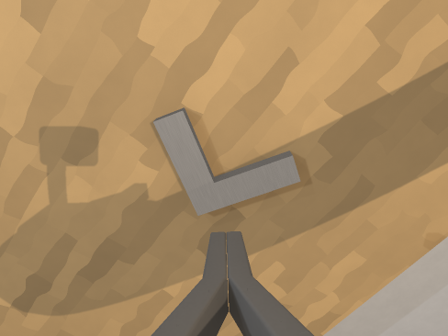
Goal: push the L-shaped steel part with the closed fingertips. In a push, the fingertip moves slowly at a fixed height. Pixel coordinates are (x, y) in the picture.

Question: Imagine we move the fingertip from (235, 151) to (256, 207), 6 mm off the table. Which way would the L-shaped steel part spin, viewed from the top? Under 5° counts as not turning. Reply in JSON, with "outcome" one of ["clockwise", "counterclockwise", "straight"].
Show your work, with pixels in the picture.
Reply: In the picture, it goes mostly down.
The center of mass is at (220, 170).
The push's line passes right of the center of mass.
Pushing down, right of the center of mass, turns it clockwise.
Answer: {"outcome": "clockwise"}
